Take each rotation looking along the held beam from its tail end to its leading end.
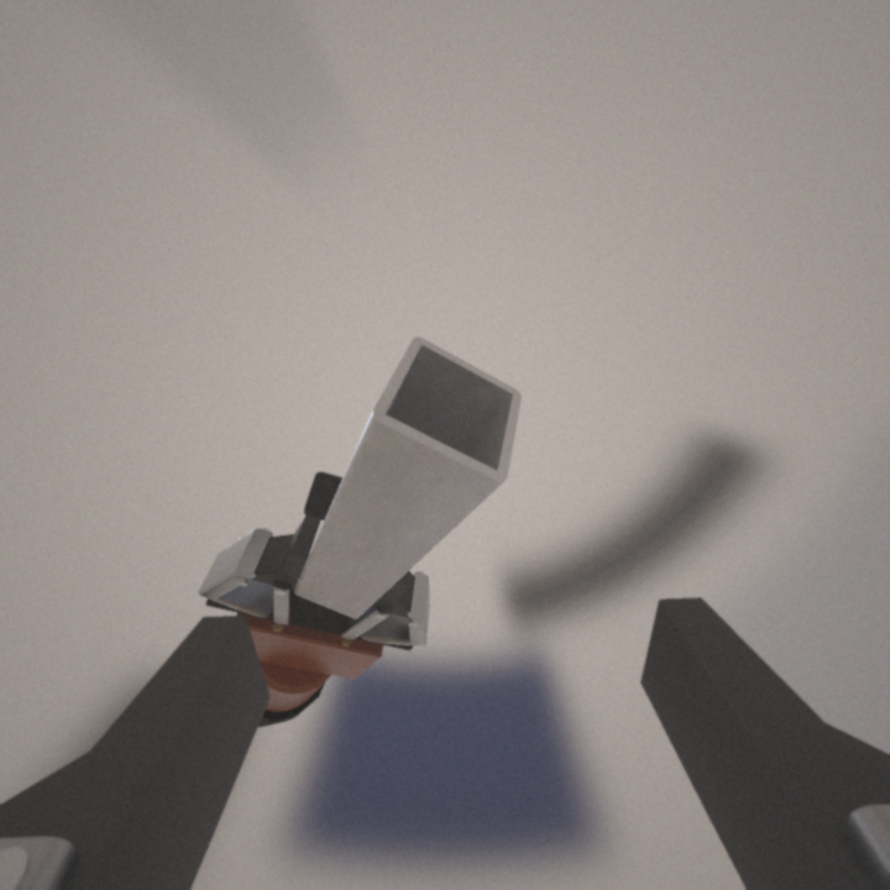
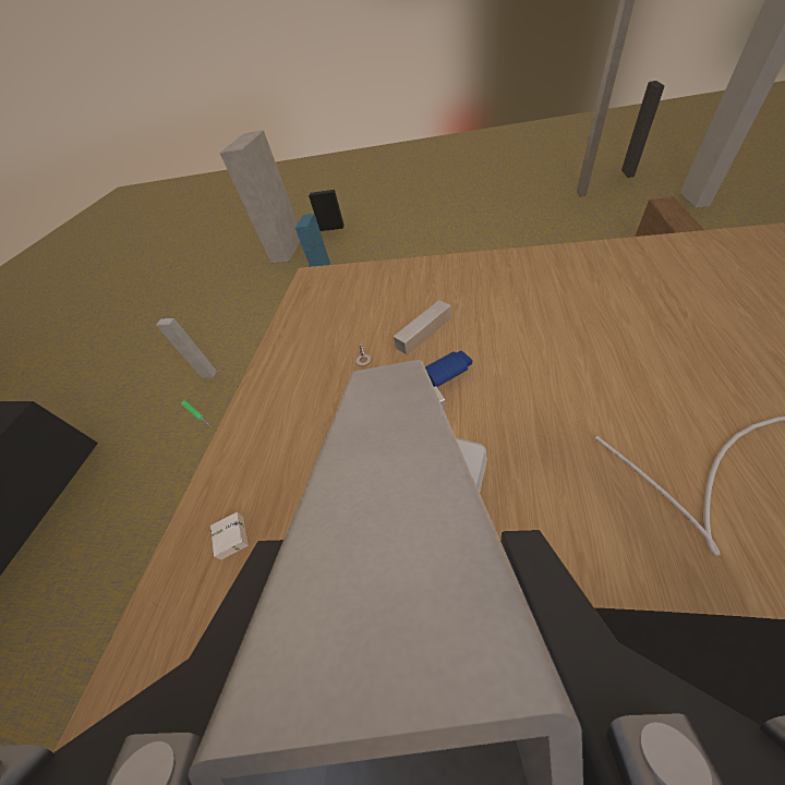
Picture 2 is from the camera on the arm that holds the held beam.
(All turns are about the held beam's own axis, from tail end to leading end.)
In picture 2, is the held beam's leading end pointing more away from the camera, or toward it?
away
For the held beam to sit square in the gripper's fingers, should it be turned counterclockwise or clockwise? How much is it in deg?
clockwise, 8 deg
